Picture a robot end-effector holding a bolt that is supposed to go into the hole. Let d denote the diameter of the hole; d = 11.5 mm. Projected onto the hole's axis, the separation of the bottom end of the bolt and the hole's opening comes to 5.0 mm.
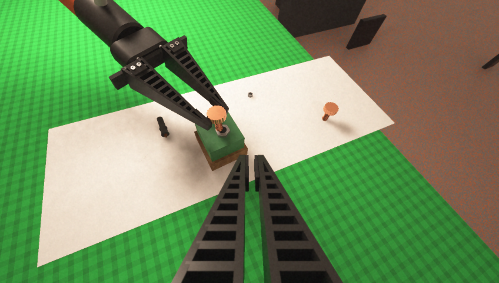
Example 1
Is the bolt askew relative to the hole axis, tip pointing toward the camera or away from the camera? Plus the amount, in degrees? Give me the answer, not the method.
Toward, 2°
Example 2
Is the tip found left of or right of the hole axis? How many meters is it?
Left, 0.004 m
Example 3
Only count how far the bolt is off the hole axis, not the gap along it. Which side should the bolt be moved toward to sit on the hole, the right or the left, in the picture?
right
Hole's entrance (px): [222, 129]
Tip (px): [219, 128]
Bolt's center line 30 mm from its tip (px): [216, 114]
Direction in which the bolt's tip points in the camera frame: [-0.01, 0.53, 0.85]
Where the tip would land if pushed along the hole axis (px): [219, 130]
